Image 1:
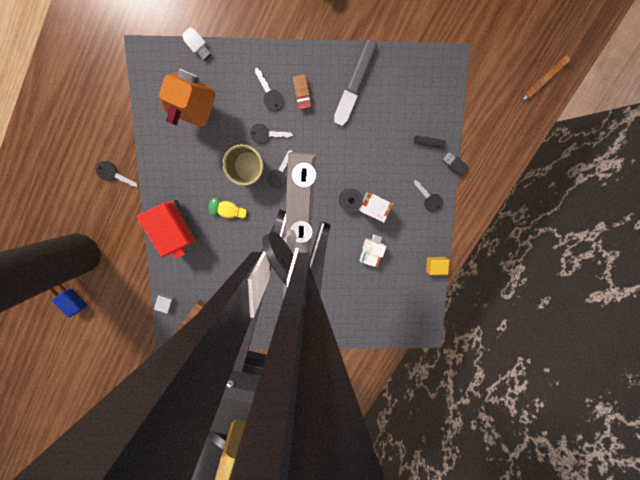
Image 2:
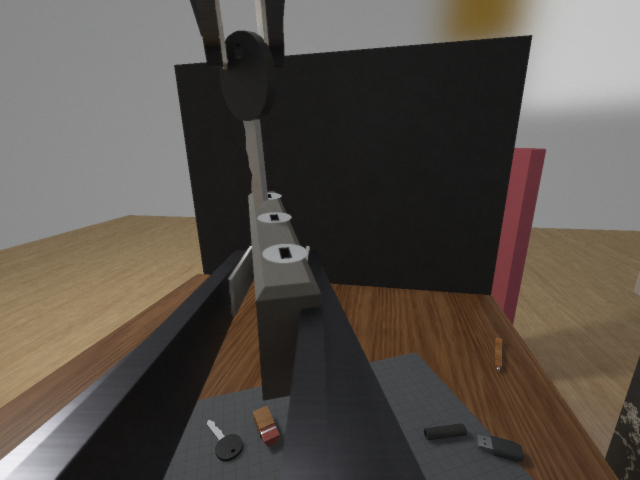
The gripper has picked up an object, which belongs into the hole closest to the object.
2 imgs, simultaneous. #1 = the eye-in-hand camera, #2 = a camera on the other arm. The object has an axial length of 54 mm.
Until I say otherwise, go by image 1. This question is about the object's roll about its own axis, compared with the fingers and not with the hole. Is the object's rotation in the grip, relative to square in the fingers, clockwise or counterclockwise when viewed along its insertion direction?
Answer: Counterclockwise

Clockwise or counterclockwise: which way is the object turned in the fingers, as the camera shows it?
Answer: counterclockwise

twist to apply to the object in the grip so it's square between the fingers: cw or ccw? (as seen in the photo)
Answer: cw

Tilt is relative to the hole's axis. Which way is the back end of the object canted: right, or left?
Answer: It's canted left.

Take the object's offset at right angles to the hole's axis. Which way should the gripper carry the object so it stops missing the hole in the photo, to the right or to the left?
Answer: It should carry it to the right.

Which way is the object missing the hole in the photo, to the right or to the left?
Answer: It's missing it to the left.

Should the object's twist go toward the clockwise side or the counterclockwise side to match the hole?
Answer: clockwise
